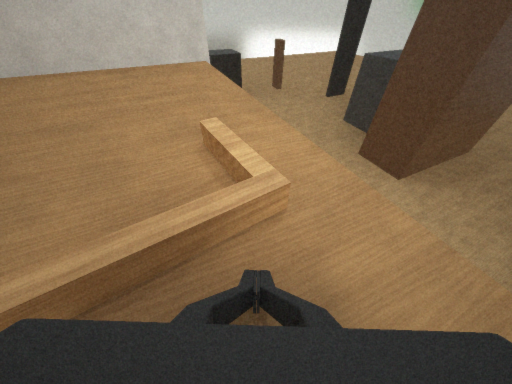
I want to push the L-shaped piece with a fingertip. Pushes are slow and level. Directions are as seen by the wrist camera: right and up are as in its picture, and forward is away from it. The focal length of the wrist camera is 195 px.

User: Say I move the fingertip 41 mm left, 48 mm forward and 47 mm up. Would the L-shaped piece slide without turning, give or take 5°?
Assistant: Yes

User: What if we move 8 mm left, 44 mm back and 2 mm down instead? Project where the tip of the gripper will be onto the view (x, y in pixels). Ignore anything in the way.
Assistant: (232, 347)

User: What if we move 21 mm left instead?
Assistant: (219, 279)

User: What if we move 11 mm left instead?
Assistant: (236, 279)

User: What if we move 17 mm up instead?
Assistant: (256, 248)
